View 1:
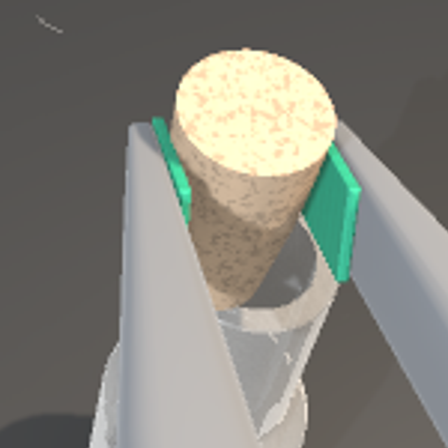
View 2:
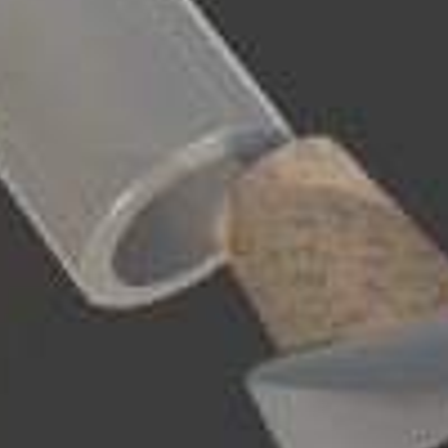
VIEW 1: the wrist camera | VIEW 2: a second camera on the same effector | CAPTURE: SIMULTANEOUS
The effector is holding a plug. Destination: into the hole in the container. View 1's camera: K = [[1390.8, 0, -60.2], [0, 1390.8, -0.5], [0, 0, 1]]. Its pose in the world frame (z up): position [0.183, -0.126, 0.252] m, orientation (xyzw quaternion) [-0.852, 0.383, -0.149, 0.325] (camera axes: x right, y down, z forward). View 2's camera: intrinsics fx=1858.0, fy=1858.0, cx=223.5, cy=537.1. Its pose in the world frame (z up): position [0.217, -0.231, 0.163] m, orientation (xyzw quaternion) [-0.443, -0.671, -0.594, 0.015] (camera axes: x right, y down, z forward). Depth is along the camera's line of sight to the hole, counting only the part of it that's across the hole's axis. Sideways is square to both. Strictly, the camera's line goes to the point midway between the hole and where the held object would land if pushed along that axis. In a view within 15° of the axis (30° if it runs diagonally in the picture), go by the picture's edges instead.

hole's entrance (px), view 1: (251, 251)
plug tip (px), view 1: (209, 264)
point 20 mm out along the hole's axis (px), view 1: (278, 167)
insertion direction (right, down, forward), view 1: [-0.01, 0.67, 0.74]
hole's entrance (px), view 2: (193, 221)
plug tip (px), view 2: (275, 190)
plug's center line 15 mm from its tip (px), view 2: (368, 315)
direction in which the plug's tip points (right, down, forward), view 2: [-0.54, -0.79, 0.30]
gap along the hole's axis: 0.30 cm
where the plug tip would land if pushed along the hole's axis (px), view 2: (257, 166)
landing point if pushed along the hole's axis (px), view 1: (206, 276)
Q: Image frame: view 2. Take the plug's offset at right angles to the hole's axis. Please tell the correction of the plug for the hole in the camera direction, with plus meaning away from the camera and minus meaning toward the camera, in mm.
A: +0.9 mm
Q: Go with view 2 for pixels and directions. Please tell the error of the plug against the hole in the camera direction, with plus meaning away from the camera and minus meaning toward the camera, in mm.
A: -0.9 mm
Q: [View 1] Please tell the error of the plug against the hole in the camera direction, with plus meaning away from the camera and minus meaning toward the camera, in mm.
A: -6.0 mm
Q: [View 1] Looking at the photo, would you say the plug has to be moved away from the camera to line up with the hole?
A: Yes
